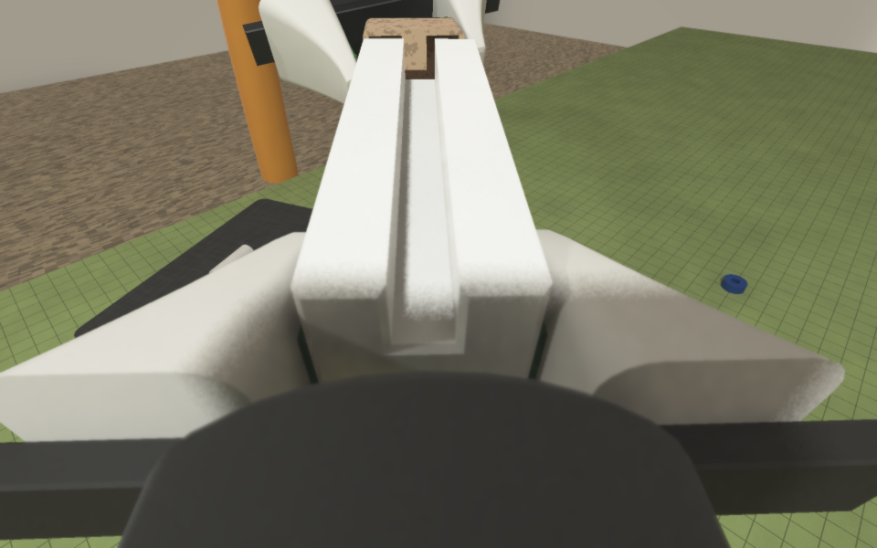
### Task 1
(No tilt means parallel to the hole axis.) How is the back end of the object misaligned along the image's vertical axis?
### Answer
Tilted down
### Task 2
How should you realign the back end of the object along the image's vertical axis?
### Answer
Tilt it up
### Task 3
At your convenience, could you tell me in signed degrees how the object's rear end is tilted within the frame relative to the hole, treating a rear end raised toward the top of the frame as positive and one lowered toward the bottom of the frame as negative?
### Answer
-5°
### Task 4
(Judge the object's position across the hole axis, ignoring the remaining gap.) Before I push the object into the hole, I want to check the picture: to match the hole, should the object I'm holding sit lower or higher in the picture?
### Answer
lower
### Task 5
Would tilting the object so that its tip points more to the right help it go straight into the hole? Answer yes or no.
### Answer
no
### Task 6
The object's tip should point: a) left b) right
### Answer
a
